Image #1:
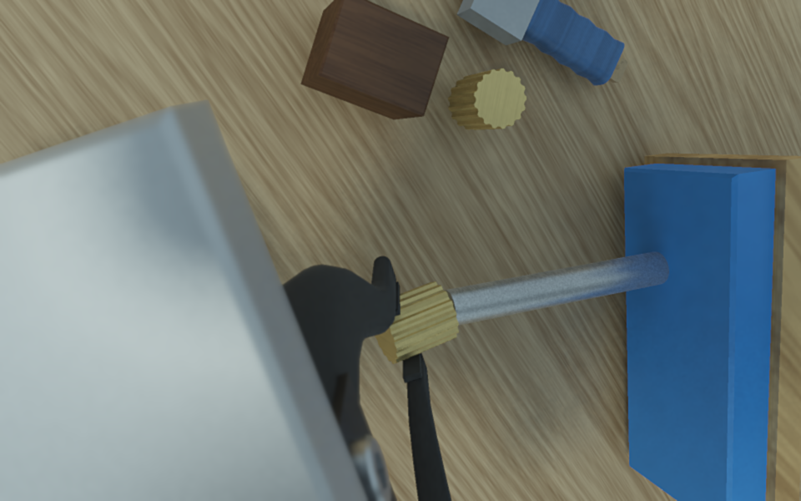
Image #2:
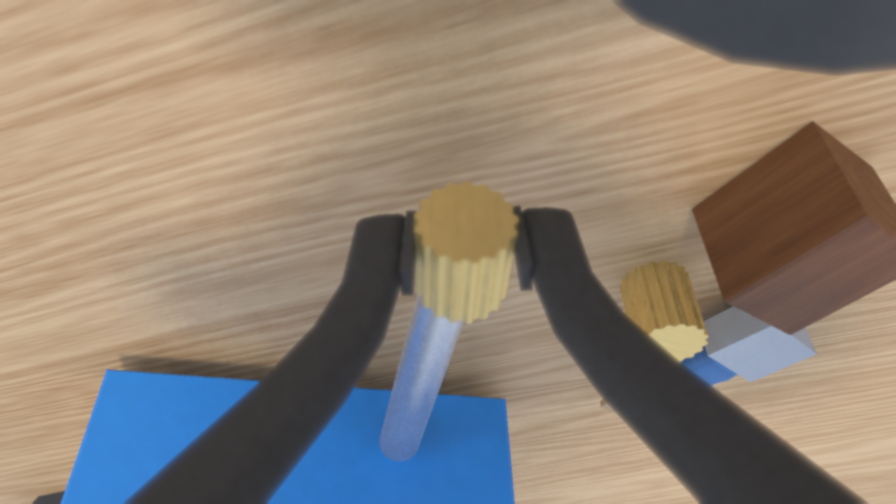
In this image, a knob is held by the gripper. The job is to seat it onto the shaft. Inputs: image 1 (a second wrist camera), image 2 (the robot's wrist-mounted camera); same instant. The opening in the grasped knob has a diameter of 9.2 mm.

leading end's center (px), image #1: (442, 309)
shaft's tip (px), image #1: (448, 308)
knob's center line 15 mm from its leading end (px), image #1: (385, 333)
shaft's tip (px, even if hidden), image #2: (450, 276)
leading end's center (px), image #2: (461, 283)
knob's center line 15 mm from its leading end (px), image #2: (466, 223)
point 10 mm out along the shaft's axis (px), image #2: (463, 235)
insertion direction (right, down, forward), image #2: [-0.18, 0.64, 0.75]
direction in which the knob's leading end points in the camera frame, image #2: [-0.02, 0.58, 0.81]
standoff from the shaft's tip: 0.29 cm
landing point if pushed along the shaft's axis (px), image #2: (457, 294)
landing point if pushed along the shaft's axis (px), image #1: (454, 307)
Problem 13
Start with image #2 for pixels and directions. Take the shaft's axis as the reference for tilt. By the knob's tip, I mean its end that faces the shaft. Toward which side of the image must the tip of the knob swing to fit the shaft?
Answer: Left
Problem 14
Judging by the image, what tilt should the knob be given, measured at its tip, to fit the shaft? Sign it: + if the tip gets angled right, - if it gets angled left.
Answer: -8°
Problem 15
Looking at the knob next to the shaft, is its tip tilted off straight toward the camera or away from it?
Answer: Its tip is tilted off away from the camera.
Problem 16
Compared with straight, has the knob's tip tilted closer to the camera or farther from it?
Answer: Farther from the camera.
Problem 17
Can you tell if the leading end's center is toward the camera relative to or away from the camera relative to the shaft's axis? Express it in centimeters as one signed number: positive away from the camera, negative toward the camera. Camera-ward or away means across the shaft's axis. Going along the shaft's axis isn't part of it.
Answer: -0.31
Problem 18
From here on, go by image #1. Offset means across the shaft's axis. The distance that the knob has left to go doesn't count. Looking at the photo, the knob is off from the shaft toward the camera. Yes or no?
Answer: Yes
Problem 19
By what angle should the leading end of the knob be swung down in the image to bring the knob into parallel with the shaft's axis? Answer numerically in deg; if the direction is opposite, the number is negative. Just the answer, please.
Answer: 10
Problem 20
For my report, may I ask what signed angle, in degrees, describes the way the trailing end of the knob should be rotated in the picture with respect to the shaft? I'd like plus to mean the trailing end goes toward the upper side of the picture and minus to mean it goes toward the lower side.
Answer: +10°
